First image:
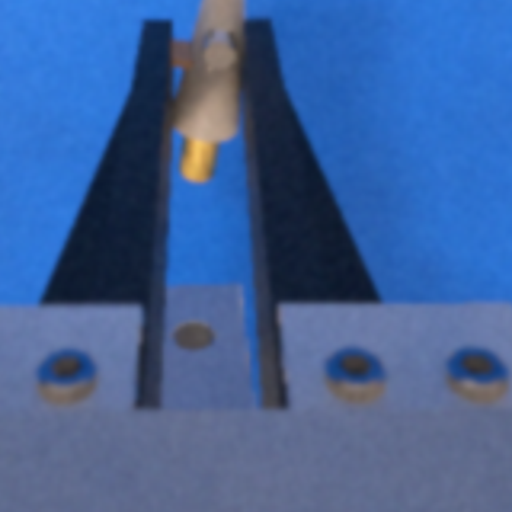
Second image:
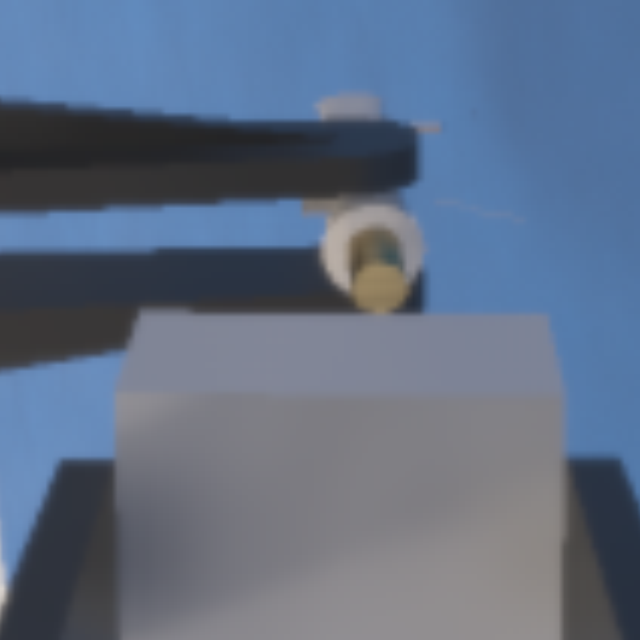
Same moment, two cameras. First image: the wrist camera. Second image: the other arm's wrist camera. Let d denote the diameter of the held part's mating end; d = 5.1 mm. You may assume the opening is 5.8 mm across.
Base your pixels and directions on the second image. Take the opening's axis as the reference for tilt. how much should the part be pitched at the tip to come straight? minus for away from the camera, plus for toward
+9°
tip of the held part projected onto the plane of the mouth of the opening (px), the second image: (380, 395)
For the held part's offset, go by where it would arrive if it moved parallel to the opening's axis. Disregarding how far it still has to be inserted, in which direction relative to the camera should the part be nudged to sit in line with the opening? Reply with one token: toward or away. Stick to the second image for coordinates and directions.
away
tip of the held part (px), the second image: (379, 288)
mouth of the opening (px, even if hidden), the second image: (393, 403)
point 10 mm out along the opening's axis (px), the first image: (192, 270)
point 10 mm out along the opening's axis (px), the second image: (392, 357)
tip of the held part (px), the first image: (196, 171)
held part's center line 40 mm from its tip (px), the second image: (351, 114)
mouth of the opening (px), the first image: (193, 335)
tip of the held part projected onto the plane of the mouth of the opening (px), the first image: (198, 339)
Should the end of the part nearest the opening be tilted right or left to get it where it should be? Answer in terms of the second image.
left
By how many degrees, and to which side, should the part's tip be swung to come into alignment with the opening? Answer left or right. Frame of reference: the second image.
4 degrees, left
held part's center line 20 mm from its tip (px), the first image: (218, 36)
